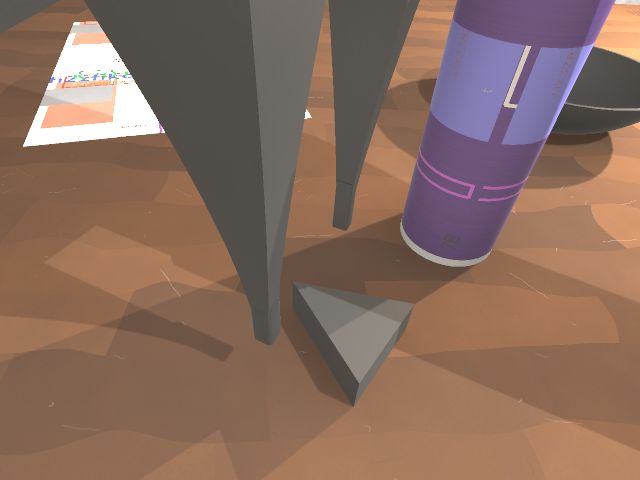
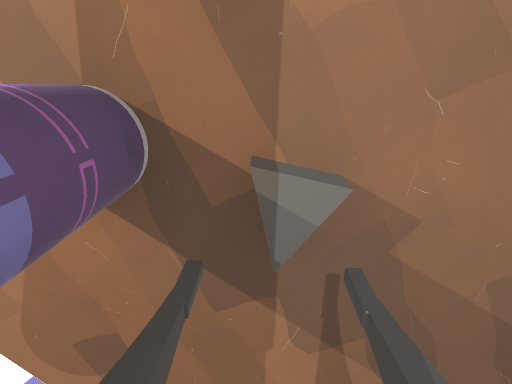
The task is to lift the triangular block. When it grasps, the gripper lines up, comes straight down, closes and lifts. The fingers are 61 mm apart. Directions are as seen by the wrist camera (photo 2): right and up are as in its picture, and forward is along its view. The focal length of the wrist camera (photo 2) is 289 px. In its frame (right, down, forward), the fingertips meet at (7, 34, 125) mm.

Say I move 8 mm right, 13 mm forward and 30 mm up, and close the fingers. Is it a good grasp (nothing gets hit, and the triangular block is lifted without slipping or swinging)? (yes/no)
yes

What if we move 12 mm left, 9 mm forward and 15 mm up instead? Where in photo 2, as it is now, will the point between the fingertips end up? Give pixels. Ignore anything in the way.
(246, 232)

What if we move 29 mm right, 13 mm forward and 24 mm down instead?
(331, 314)

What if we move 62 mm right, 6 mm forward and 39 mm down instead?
(408, 352)

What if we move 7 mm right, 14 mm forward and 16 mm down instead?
(286, 295)

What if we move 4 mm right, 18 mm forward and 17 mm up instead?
(278, 226)
